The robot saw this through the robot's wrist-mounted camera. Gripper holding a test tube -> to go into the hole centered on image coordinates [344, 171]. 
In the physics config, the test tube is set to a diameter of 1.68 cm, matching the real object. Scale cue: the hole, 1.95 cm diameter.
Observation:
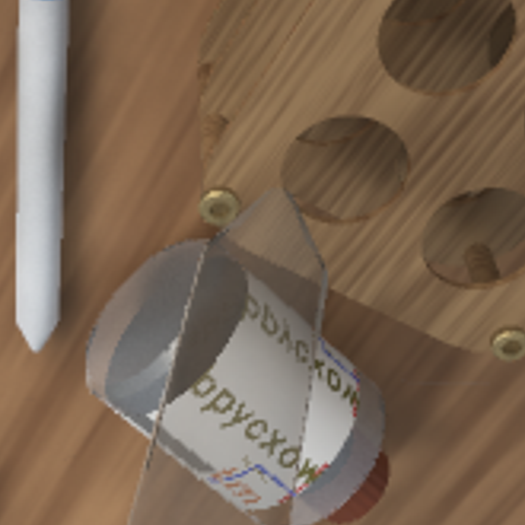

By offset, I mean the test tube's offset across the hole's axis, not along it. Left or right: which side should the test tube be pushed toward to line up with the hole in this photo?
right

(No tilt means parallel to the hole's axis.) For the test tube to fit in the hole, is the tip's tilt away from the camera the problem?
No

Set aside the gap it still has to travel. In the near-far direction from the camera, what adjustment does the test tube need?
Move it farther from the camera.

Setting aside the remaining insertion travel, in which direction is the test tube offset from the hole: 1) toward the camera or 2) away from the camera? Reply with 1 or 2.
1

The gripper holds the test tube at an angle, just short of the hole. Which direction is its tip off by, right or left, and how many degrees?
Right, 13 degrees

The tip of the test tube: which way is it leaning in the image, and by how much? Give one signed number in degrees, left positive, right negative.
-13°

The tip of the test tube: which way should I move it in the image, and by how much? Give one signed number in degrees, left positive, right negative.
13°
